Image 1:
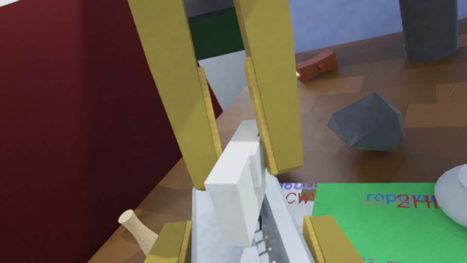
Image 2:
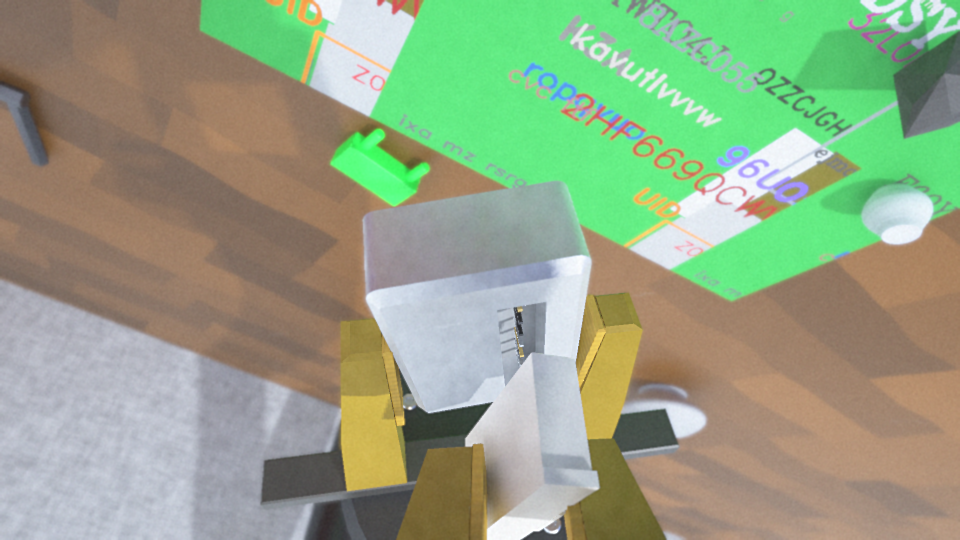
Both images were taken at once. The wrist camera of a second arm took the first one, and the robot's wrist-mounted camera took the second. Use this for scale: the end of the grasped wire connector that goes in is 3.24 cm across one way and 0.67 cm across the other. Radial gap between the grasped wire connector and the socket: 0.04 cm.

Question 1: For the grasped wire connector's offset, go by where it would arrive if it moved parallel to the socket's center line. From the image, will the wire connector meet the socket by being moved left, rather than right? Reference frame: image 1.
No
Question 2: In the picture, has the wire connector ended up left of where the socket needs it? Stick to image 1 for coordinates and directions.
Yes
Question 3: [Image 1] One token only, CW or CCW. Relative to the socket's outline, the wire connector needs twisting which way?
CCW
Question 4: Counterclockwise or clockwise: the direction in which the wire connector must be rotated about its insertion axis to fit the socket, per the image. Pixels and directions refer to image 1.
counterclockwise
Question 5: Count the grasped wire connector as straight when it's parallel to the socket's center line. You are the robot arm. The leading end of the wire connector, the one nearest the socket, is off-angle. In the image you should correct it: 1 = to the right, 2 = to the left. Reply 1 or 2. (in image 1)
2
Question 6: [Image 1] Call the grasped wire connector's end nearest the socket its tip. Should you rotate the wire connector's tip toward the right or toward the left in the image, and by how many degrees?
Toward the left, 7.3°
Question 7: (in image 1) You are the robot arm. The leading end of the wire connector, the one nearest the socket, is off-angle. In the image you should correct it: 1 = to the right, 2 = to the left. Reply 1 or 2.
2
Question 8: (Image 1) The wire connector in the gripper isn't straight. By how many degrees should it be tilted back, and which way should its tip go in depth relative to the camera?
3.1°, tip away from the camera
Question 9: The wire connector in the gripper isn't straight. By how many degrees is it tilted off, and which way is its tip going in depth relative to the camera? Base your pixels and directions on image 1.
3.1°, tip toward the camera
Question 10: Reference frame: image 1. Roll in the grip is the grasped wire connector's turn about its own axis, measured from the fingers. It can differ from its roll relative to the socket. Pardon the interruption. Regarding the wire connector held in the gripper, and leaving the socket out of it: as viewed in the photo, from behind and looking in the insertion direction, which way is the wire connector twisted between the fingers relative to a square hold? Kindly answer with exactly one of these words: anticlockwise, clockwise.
clockwise
